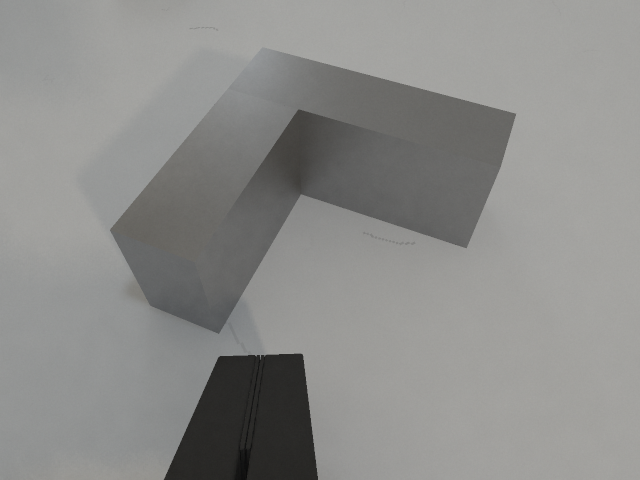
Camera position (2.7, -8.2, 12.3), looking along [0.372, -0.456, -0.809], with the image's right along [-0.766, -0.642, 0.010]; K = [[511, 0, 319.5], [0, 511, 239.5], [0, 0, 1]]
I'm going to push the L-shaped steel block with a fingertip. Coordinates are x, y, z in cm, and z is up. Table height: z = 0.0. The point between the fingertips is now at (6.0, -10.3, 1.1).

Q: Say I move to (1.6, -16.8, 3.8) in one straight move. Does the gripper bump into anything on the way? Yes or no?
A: No

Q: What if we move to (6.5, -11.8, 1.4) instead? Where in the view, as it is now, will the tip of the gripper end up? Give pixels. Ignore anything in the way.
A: (287, 335)
